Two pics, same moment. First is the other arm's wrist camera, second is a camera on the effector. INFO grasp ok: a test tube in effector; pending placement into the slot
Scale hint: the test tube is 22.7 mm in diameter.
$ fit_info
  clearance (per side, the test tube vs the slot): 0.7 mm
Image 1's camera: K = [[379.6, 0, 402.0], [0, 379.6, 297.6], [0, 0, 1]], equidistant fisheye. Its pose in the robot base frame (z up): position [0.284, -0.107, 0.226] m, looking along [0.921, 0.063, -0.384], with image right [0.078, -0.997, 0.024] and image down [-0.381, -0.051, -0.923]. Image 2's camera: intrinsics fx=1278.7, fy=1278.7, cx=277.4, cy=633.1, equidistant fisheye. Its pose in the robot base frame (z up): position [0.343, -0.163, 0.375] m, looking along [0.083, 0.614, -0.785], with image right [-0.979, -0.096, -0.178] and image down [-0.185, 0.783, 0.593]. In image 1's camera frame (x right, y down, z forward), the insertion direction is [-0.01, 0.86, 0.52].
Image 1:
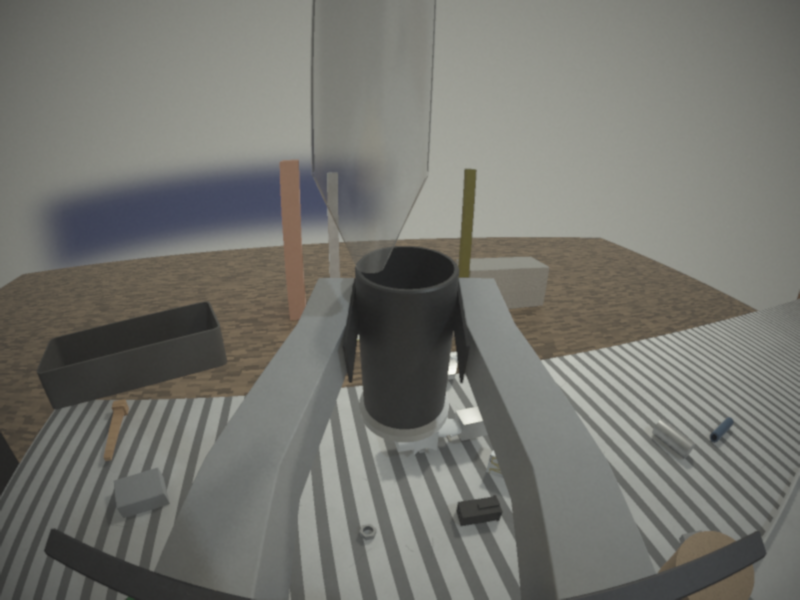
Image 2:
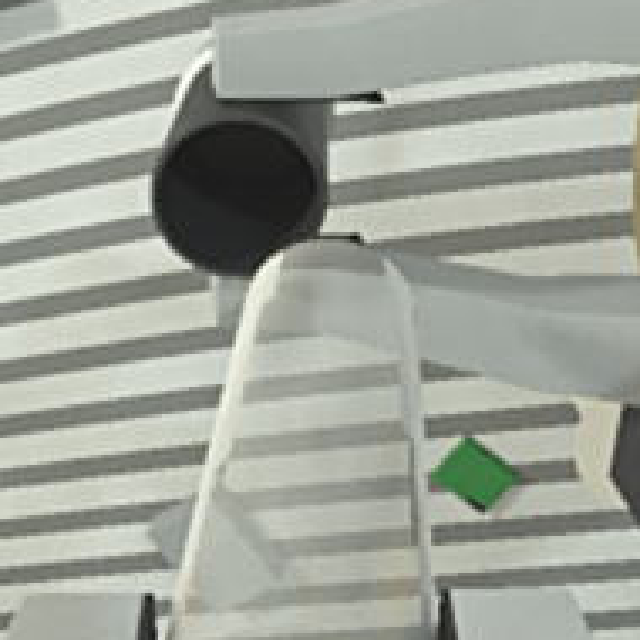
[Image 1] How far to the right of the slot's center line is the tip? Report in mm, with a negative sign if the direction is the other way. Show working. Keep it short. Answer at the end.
Tip at (370, 267), slot at (407, 265)
Gap along the axis ≈ 6.6 mm
Pushed straight in, it lands at (371, 294)
Its miss has a component of 35.9 px to the left
Scale that way ≈ 4.23 px/mm
Offset = 35.9 / 4.23 = 8.5 mm
Final answer: -8.5

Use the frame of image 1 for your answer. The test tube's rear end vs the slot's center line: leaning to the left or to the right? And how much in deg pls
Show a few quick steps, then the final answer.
Tip at (370, 267)
50 mm back along its center line: (373, 20)
If it were straight, that would be at (367, 18)
The difference has a component of 6.3 px to the right
At about 5.58 px/mm, that's 6.3 / 5.58 = 1.1 mm
Its rear end leans asin(1.1 / 50) = 1° that way, so its tip points to the left
Final answer: Right, 1 degree

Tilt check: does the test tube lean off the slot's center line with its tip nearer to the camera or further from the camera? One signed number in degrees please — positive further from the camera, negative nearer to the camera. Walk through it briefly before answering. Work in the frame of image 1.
If it were straight, the test tube would be seen about 64° from end-on
It's seen about 66° from end-on
Its rear end leans 66 - 64 = 2° further from the camera, so its tip points nearer to the camera
Final answer: -2

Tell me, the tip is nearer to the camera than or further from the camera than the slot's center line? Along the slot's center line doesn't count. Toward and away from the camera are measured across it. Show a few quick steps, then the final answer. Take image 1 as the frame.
Image 1: tip at (370, 267), slot at (407, 265)
Image 2: tip at (334, 266), slot at (238, 197)
Let g be the gap along the axis, d the offset away from image 1's camera, and s the offset to the right in image 1
s ≈ -8.5 mm
In image 1 it looks -0.5 mm out along the axis: 0.9 g + 0.44 d + 0.02 s = -0.5
In image 2 it looks 15.5 mm across the axis (right is positive): -0.98 d - 0.2 s = 15.5
Solving: g = 6.5 mm, d = -14.1 mm
Final answer: Nearer
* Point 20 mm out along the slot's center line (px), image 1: (408, 188)
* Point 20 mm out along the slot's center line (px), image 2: (229, 244)
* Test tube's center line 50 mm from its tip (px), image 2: (321, 422)
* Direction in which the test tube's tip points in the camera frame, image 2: [0.07, -0.60, 0.80]
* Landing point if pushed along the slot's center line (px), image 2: (333, 250)

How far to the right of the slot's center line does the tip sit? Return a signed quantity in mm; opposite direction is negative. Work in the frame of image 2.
14.7

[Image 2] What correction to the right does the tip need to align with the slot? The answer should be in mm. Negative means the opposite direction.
-14.7
